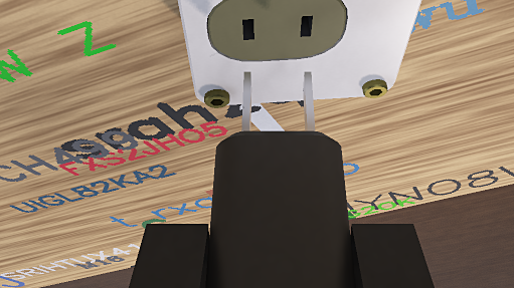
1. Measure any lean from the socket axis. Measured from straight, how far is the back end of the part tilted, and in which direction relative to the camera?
4°, toward the camera
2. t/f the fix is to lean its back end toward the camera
false
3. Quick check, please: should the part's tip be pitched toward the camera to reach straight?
Yes
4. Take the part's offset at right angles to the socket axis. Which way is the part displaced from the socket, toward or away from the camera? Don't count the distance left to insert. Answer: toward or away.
away
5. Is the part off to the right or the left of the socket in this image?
The left
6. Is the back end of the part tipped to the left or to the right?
left
